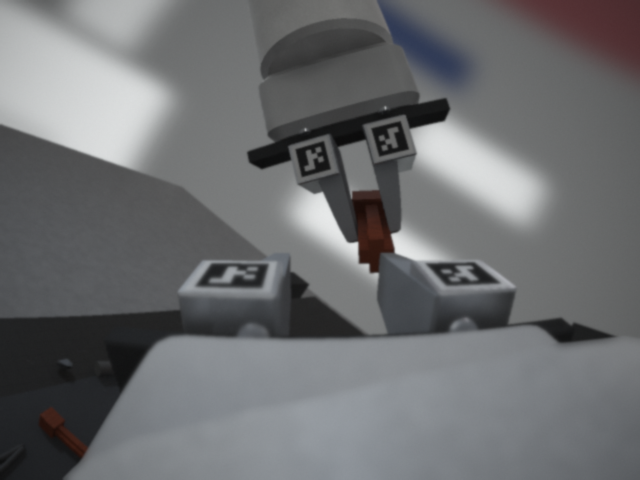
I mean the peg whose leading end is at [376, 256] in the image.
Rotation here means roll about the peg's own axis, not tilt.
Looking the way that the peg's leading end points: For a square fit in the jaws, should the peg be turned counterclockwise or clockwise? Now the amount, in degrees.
Clockwise, 12 deg

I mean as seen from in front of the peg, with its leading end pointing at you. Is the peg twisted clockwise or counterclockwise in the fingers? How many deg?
Clockwise, 12 deg

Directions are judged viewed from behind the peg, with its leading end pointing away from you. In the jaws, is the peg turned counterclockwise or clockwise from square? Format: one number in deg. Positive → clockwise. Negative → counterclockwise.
-12
